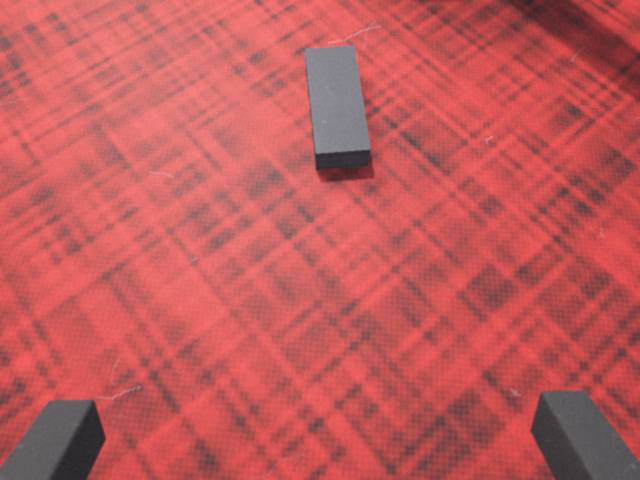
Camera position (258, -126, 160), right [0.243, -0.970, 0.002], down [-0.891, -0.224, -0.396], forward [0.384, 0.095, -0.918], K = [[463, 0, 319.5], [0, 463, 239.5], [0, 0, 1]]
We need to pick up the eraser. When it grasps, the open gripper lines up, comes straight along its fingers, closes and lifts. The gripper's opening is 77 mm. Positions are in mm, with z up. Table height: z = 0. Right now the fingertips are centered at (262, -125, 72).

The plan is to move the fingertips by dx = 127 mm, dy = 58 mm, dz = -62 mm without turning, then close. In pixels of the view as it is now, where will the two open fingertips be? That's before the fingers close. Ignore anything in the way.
(167, 73) and (351, 71)

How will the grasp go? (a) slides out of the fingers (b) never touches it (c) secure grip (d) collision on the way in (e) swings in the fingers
d

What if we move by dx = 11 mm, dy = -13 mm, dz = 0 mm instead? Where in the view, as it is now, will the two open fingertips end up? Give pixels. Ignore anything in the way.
(194, 376) and (612, 369)

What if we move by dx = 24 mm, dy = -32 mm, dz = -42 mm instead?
(314, 364) and (594, 360)

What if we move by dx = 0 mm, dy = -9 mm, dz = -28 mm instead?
(189, 435) and (523, 429)

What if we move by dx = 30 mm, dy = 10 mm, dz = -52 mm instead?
(185, 316) and (435, 312)
